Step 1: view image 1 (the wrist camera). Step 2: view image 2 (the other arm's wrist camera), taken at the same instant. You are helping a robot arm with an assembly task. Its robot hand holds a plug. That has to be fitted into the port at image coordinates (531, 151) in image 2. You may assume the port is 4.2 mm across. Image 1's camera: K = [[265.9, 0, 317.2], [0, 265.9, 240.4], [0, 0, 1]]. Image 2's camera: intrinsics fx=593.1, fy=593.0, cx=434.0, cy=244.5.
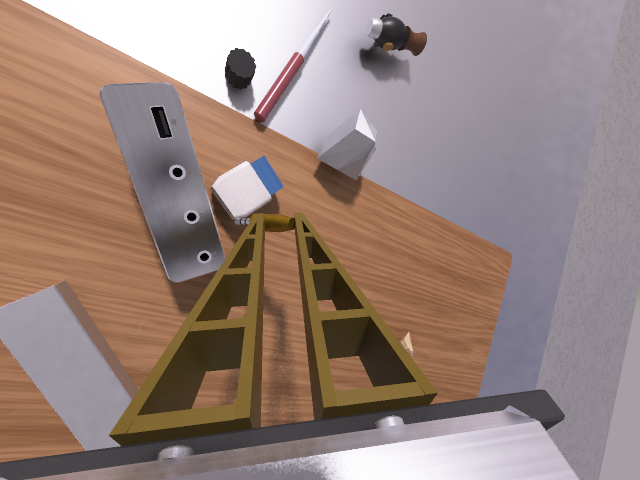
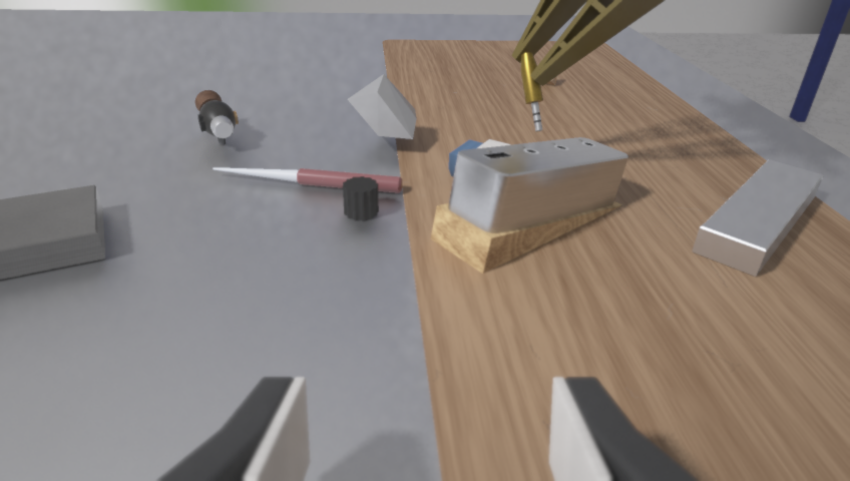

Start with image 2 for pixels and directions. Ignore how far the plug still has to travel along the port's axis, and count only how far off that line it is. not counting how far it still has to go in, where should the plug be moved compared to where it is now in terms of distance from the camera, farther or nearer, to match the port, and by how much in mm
nearer, 35 mm

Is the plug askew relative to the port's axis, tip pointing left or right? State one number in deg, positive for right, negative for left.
+23

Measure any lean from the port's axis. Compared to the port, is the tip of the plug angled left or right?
Right.

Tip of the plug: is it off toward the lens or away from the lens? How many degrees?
Toward the lens, 20°

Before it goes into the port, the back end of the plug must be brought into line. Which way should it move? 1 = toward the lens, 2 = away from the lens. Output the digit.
1
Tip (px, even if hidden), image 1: (236, 221)
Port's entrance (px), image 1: (177, 172)
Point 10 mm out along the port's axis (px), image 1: (177, 172)
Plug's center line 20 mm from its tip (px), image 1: (264, 222)
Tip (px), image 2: (539, 131)
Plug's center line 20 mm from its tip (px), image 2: (532, 89)
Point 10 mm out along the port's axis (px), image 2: (536, 128)
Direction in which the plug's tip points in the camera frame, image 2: [0.17, 0.98, 0.05]
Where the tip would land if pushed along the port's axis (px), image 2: (538, 133)
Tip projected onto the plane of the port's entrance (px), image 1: (236, 221)
